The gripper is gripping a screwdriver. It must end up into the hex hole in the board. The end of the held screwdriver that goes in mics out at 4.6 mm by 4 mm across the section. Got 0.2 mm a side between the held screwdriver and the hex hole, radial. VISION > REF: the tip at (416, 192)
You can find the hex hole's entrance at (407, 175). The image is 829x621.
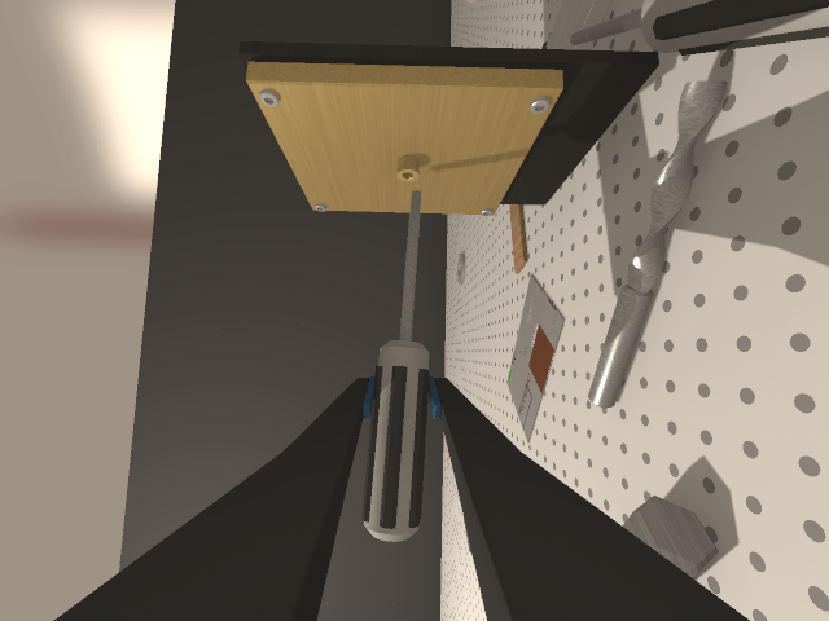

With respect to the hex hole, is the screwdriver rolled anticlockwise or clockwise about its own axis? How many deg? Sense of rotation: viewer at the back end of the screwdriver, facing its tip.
Can't tell exactly from this view: somewhere between 23° clockwise and 26° anticlockwise. I'd look again from closer, or from another side.

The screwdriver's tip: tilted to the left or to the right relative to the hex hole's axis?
right

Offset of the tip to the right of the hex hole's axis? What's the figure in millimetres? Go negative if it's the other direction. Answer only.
4

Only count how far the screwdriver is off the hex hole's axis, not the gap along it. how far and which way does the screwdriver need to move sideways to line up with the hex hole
4 mm left

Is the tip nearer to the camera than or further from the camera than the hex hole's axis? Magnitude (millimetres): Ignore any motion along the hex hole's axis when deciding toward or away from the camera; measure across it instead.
6 mm further

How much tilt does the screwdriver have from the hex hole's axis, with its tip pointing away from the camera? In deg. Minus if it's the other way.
3

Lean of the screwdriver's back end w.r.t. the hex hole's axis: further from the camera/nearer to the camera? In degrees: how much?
3° nearer

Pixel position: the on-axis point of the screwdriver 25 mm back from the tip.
(412, 246)

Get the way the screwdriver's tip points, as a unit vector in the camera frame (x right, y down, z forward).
[0.08, -0.97, 0.23]

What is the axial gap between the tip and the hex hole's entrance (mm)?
4

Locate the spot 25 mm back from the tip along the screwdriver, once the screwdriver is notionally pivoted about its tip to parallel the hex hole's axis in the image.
(415, 247)

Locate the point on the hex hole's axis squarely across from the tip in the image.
(407, 185)

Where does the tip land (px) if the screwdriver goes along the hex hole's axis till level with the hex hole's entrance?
(416, 183)
